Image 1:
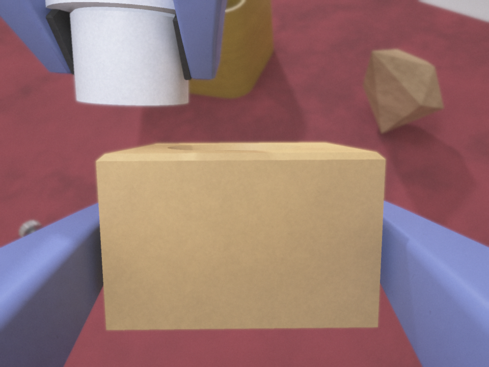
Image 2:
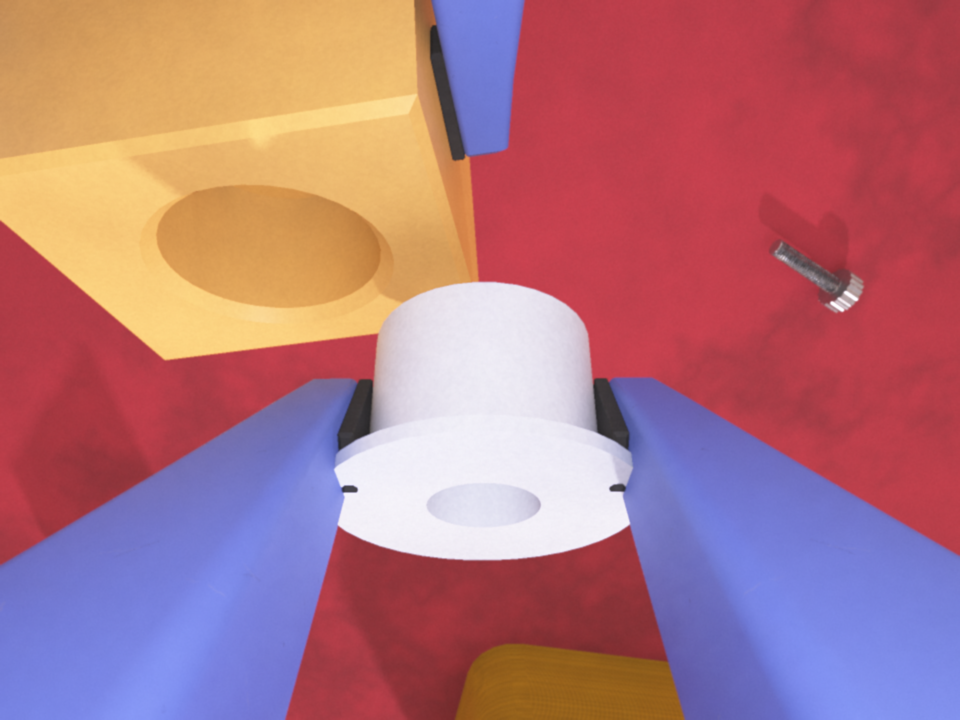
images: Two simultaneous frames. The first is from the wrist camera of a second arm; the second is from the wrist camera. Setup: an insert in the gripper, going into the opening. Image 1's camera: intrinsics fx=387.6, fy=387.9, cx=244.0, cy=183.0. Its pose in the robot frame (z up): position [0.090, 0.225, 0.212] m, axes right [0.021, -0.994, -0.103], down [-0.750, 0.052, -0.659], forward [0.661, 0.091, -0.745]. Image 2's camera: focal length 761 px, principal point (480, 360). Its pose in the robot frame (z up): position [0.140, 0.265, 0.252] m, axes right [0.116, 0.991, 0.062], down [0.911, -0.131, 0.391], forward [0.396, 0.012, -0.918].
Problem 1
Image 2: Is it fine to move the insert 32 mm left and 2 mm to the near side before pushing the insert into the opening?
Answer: No. Swing the insert's rear end 4° right and 6° to the far side, pivoting on its leading end. Then make that move, and push it straight in.
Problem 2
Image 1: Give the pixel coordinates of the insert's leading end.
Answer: (134, 100)
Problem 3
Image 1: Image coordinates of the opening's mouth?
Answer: (234, 146)
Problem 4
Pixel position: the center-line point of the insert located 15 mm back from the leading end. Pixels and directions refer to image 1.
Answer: (132, 48)
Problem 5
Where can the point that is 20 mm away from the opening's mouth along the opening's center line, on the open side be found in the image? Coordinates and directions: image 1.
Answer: (234, 73)
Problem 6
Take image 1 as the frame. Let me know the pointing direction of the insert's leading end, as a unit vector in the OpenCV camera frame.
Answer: [-0.04, 0.96, 0.27]
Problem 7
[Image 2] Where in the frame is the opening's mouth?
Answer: (271, 264)
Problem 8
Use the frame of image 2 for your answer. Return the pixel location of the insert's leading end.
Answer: (482, 348)
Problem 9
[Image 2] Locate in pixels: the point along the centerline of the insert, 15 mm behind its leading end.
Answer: (483, 436)
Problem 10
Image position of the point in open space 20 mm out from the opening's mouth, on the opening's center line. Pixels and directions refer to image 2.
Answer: (263, 382)
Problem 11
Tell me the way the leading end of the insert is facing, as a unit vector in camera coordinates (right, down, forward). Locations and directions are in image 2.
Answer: [0.00, -0.84, 0.55]
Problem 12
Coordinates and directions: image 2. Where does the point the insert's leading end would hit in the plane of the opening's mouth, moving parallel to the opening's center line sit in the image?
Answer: (477, 275)
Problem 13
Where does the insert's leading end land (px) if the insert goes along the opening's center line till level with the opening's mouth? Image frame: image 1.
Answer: (136, 145)
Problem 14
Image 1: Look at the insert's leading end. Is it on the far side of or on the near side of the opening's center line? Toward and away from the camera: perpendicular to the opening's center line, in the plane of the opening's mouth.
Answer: far side
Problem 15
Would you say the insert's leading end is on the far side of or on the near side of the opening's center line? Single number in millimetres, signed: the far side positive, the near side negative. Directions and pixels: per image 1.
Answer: 15
